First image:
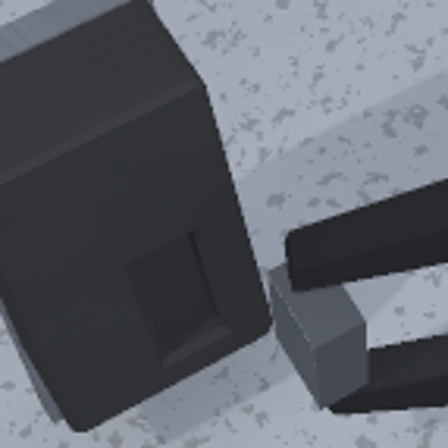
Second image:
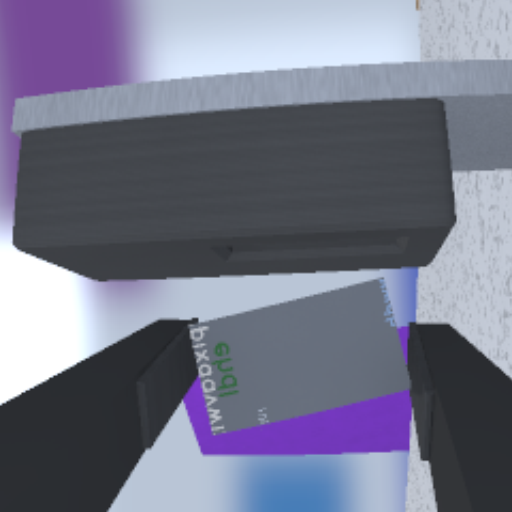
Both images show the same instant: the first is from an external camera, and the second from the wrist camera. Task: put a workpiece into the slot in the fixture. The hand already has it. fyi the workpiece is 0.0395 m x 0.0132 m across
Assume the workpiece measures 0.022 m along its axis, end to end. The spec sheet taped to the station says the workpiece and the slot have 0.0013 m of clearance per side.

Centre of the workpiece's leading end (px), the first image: (295, 291)
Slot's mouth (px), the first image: (181, 299)
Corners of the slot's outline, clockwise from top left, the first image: (133, 266), (195, 234), (225, 330), (167, 361)
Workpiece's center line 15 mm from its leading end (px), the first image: (327, 342)
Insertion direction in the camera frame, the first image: [-0.56, -0.65, 0.51]
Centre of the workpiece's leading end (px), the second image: (288, 305)
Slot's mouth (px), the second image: (311, 250)
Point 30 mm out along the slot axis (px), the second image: (315, 374)
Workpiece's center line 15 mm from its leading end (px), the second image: (305, 377)
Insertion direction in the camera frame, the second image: [-0.03, -0.98, 0.22]
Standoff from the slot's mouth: 15.9 mm
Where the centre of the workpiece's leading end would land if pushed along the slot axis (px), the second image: (286, 230)
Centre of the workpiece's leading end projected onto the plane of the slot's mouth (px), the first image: (264, 246)
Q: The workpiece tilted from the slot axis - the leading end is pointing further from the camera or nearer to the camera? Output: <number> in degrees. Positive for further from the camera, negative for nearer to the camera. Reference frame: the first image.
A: -11
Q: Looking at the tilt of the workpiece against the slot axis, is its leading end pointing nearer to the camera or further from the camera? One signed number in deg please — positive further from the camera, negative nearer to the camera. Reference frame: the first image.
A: -11
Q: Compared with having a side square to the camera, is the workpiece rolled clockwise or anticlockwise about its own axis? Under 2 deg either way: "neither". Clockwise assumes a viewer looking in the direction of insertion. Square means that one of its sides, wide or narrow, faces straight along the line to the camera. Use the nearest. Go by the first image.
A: Clockwise
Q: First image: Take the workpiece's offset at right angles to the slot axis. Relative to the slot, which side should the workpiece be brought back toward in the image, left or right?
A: Left
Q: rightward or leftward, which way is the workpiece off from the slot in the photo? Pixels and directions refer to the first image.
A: rightward
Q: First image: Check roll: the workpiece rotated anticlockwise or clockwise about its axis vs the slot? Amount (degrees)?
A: 0 deg
